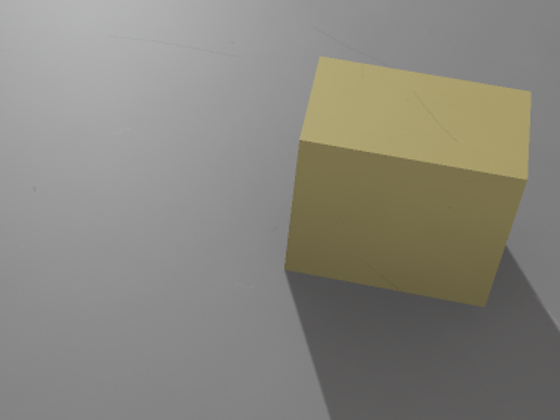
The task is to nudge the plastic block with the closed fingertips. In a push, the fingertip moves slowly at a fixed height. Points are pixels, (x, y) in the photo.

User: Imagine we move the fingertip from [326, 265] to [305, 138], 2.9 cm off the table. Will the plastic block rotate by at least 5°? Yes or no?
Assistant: Yes

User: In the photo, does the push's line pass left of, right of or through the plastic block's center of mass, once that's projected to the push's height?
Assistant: Left of it

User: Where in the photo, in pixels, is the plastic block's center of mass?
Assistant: [403, 183]
